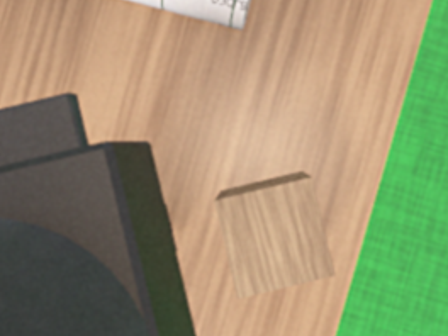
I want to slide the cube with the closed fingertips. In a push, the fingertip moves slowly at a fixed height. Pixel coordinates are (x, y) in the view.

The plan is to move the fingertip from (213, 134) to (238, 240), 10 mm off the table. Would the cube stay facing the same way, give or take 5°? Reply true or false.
false
